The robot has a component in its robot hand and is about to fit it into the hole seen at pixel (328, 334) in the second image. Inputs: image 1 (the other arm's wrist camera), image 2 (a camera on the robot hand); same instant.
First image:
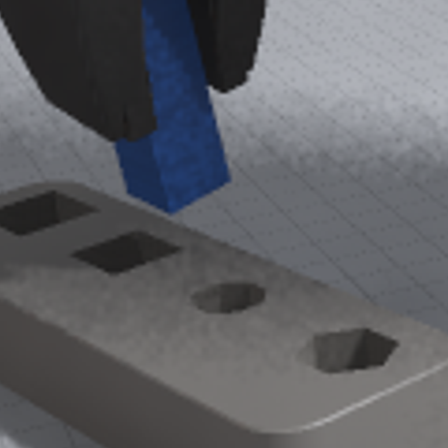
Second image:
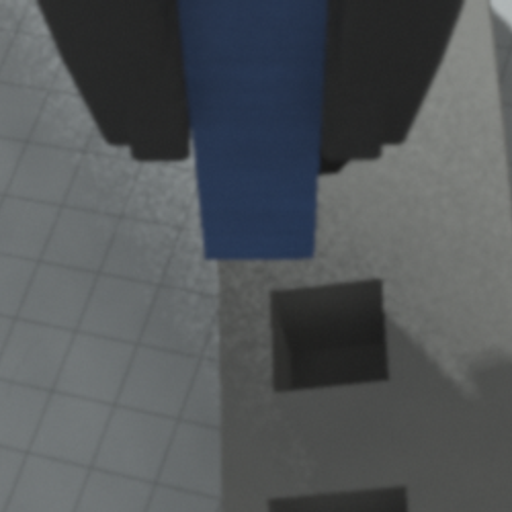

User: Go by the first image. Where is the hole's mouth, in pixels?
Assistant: (126, 252)
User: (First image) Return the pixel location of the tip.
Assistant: (179, 187)
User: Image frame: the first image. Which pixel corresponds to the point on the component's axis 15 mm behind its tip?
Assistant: (156, 103)
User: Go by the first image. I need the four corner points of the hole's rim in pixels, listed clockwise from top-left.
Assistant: (68, 254), (138, 229), (185, 249), (113, 275)
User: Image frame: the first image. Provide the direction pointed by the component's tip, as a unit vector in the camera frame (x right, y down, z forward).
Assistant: [0.16, 0.86, 0.49]
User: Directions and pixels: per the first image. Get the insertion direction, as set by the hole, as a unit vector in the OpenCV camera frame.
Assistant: [0.06, 0.93, 0.35]
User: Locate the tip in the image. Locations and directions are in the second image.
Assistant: (258, 214)
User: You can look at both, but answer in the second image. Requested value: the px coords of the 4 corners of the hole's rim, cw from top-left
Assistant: (269, 291), (382, 277), (389, 380), (273, 393)
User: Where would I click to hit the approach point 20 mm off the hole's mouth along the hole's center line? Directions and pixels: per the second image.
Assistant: (300, 230)
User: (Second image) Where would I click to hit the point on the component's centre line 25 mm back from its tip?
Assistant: (253, 22)
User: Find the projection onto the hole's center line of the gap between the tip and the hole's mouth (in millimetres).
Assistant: 11.5 mm
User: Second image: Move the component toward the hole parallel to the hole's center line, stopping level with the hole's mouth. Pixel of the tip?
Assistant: (277, 274)
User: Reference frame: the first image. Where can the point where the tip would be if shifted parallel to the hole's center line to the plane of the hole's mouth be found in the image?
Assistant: (187, 254)
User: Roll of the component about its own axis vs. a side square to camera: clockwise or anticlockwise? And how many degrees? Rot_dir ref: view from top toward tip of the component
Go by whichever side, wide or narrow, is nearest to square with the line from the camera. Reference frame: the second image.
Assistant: 0 deg
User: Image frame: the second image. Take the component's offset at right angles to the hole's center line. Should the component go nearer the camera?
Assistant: Yes
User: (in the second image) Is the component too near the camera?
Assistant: No
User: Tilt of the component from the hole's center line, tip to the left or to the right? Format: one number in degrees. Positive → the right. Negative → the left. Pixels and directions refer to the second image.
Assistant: -11
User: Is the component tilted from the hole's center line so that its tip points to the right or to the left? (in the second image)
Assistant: Left
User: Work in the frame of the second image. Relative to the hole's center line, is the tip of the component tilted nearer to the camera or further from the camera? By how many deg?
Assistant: 0 deg
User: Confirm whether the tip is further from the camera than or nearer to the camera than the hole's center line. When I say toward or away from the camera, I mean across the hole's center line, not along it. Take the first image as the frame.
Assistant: Nearer
